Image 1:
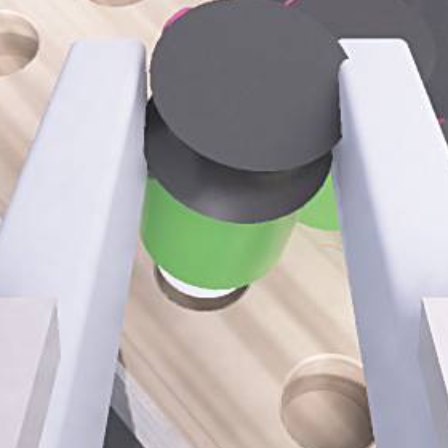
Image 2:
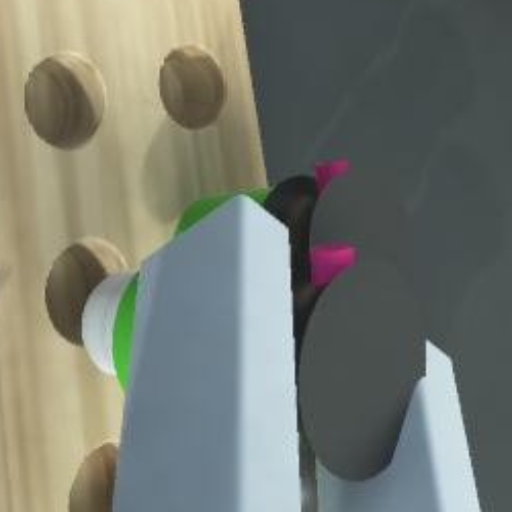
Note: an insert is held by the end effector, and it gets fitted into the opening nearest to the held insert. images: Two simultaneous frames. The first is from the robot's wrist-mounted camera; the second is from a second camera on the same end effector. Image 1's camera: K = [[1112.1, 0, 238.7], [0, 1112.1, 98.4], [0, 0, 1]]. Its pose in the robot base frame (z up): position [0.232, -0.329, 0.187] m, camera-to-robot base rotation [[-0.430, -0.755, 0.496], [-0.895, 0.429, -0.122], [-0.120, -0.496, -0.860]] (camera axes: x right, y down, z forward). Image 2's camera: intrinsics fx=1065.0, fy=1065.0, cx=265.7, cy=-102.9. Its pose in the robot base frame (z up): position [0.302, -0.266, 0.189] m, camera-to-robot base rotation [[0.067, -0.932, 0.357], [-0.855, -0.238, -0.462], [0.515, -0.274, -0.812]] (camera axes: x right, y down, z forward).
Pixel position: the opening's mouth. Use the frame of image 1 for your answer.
(204, 265)
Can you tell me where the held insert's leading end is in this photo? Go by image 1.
(202, 257)
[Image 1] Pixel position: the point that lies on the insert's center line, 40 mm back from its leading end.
(245, 111)
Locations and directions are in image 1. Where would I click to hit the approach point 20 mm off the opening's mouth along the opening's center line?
(206, 197)
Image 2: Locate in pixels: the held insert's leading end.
(115, 319)
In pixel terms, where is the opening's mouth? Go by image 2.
(89, 290)
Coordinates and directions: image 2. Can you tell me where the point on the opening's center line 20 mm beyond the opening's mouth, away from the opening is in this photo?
(168, 288)
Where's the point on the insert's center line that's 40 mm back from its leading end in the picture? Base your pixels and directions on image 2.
(323, 359)
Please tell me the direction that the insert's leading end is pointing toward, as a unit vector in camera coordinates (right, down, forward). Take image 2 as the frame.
[-0.72, 0.15, 0.67]
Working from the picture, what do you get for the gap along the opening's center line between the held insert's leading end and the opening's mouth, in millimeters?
11 mm
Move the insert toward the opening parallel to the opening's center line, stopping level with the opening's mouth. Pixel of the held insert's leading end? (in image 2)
(74, 319)
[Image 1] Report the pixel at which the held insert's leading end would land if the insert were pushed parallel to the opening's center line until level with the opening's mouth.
(201, 293)
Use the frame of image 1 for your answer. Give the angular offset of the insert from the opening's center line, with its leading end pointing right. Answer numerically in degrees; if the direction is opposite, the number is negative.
-6.4
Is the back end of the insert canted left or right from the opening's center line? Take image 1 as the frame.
Right
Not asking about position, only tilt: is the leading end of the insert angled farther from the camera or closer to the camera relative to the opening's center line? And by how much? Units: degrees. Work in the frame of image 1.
Farther, 4.0 degrees
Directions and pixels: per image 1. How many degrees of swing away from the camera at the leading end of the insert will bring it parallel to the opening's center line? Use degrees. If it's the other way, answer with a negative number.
-4.0
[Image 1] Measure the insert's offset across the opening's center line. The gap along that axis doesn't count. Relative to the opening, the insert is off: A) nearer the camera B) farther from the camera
A
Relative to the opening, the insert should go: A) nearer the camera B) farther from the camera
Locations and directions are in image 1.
B
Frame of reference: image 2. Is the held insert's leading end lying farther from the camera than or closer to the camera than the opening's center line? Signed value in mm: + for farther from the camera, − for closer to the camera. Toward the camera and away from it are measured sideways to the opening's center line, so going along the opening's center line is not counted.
-3
